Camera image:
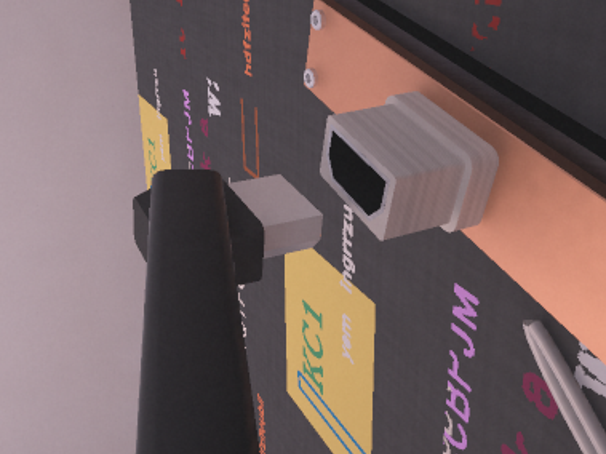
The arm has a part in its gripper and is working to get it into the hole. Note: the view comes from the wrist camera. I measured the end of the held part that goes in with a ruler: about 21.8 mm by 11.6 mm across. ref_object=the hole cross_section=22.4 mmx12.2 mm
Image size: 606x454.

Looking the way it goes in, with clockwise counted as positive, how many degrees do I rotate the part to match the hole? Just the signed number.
+7

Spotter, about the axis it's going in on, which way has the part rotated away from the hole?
Counterclockwise

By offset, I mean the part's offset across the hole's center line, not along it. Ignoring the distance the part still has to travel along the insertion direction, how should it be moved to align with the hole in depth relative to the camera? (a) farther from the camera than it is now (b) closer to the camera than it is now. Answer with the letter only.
b

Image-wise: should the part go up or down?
Up

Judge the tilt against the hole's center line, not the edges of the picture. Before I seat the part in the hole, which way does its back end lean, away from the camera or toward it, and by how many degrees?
Toward the camera, by 2 degrees.
